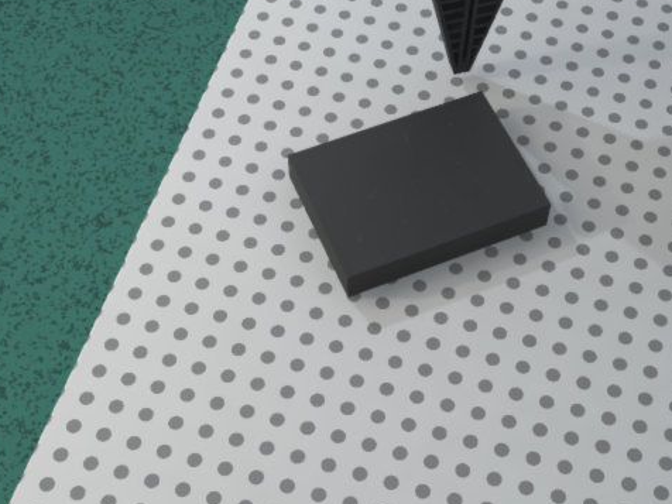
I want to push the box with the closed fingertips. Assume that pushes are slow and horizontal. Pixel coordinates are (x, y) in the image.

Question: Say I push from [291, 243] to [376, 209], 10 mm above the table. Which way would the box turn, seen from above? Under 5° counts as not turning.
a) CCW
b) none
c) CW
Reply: b
